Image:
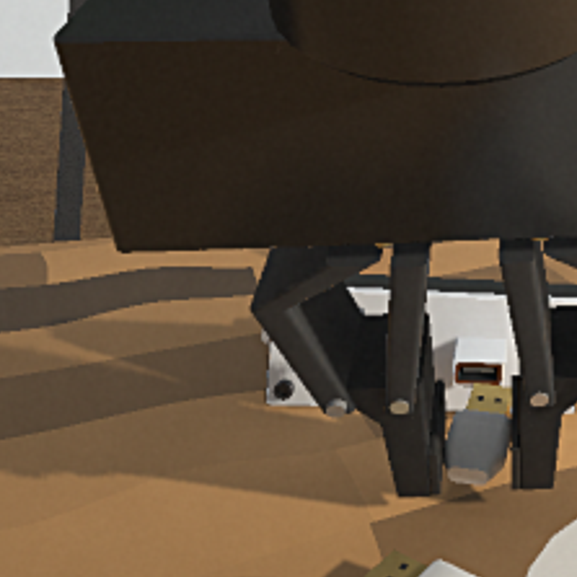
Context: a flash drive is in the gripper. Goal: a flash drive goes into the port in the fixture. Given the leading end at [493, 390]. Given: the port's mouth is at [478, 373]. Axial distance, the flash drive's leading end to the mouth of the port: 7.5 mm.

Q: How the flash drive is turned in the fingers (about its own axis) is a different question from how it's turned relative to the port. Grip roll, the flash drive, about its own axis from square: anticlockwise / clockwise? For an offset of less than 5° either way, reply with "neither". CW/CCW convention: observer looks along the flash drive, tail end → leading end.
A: neither

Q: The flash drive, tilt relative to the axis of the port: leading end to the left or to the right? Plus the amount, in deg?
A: 9.9° right

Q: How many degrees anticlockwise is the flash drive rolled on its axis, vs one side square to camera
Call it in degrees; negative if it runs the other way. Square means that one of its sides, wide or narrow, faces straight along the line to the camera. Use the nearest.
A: 12.8

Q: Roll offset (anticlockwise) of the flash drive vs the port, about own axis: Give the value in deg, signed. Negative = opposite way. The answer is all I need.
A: 2.1

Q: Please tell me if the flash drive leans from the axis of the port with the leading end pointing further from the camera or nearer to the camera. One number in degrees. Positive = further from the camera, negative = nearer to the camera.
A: -17.4

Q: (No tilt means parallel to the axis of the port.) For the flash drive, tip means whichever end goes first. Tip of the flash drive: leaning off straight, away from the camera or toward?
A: Toward
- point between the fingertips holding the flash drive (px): [478, 453]

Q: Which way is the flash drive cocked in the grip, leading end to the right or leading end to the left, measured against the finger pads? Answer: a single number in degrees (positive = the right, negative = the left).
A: 11.4
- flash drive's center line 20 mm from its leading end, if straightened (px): [490, 427]
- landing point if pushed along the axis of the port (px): [494, 377]

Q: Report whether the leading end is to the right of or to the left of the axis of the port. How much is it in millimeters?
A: 5.1 mm right
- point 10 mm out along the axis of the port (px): [476, 390]
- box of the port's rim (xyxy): [457, 365, 498, 381]
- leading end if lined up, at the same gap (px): [477, 386]
